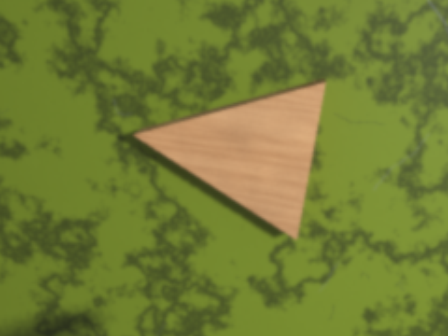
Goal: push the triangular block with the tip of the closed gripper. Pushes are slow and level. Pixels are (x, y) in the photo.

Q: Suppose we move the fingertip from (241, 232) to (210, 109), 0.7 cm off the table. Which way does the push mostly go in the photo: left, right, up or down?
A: up

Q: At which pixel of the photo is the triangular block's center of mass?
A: (253, 151)

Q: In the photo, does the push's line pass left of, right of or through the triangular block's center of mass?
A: Left of it

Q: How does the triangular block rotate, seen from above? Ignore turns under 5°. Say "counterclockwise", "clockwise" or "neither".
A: clockwise
